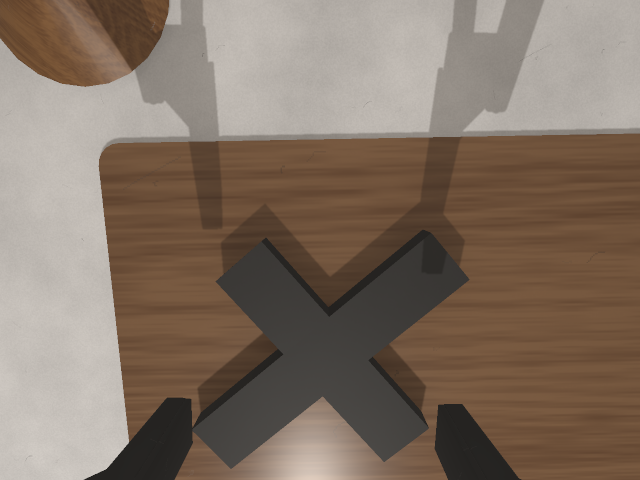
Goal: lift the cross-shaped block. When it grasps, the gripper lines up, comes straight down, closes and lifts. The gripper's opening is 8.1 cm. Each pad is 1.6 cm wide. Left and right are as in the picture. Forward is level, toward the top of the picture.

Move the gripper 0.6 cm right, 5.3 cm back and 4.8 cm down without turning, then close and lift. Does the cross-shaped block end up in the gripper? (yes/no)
no

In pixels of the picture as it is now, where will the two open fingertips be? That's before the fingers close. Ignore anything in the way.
[246, 454] and [410, 457]

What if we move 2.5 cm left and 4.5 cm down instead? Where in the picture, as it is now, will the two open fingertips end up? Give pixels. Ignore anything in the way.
[173, 355] and [349, 359]

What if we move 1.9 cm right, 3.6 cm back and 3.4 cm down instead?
[267, 443] and [449, 447]

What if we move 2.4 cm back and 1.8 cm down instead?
[212, 446] and [417, 450]
